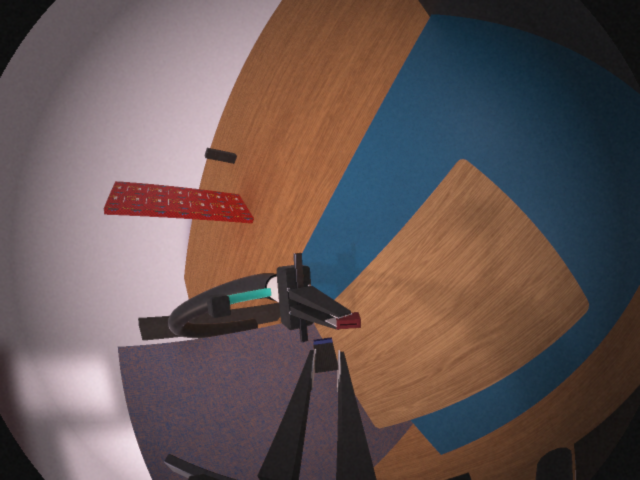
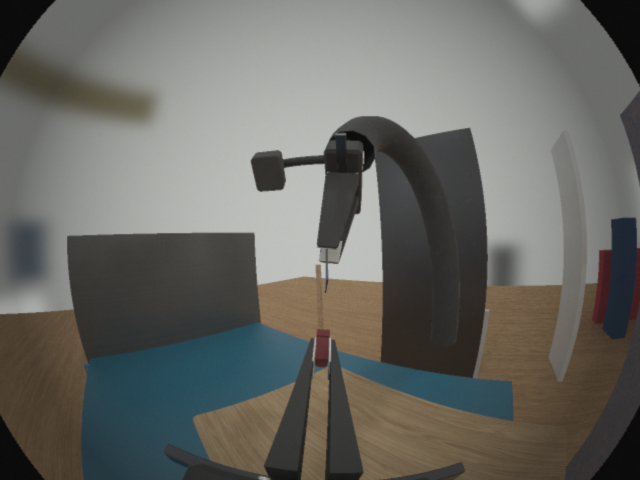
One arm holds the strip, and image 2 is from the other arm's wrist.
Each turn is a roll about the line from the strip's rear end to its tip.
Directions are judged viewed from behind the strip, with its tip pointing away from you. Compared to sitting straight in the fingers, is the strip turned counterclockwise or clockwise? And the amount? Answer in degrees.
Counterclockwise, 10°
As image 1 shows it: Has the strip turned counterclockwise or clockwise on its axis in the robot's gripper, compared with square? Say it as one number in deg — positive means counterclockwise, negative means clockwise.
10
